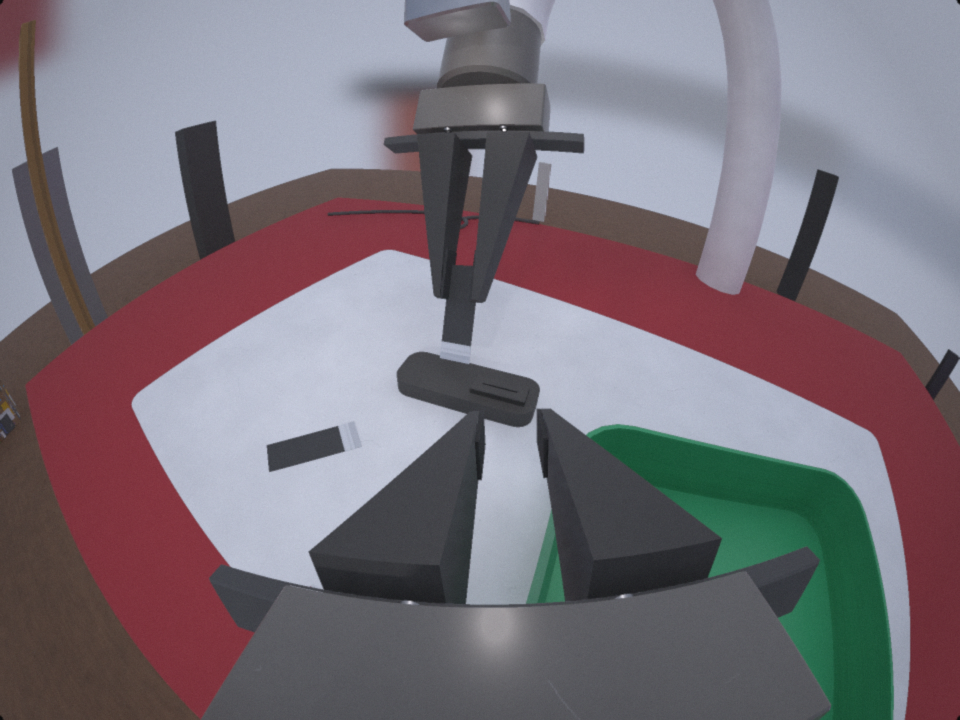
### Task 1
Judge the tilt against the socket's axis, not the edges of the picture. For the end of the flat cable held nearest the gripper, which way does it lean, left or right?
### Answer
right
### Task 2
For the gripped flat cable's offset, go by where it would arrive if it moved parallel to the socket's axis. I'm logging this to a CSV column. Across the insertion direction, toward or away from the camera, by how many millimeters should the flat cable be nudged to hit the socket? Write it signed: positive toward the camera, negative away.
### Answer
8.3
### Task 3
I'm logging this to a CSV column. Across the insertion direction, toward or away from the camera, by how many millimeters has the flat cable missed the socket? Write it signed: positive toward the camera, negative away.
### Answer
-8.3
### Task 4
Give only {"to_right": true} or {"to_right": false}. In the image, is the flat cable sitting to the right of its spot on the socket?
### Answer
{"to_right": false}
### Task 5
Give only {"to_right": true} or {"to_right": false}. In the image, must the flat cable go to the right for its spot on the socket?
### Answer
{"to_right": true}
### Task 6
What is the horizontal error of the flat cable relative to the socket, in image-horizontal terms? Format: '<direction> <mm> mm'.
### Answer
left 27.8 mm
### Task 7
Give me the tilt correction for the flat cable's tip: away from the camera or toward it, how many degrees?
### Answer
Away from the camera, 30°
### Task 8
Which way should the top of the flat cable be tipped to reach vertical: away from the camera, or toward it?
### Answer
toward
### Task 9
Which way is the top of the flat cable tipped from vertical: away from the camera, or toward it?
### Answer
away
